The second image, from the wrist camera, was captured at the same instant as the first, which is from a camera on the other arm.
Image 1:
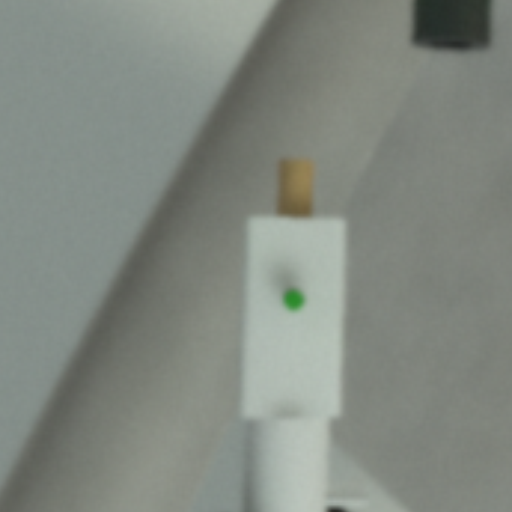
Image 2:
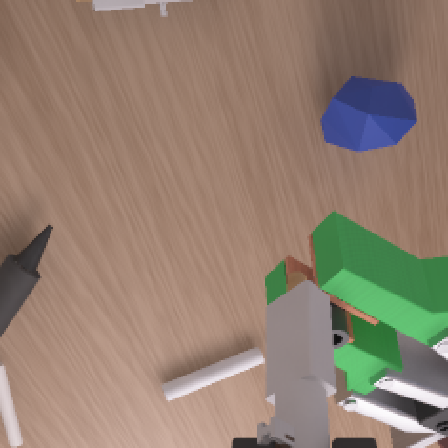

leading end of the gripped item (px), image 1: [296, 160]
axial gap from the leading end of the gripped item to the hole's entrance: 9.5 mm
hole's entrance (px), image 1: [450, 45]
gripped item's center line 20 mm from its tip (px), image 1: [290, 339]
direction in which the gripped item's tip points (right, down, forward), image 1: [0.02, -0.99, 0.14]
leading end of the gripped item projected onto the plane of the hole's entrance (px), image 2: [294, 244]
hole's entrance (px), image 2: [334, 339]
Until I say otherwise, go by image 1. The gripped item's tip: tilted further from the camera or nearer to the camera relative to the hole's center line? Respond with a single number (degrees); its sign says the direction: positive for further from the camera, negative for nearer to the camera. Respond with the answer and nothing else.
-1
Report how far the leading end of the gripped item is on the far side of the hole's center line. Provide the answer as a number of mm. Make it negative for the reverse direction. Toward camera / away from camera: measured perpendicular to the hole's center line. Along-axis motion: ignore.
28.8
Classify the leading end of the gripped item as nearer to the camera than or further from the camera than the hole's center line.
further
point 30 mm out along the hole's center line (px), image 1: [437, 364]
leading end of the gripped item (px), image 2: [296, 278]
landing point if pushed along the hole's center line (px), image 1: [301, 77]
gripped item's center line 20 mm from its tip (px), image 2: [299, 358]
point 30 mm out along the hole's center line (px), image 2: [345, 442]
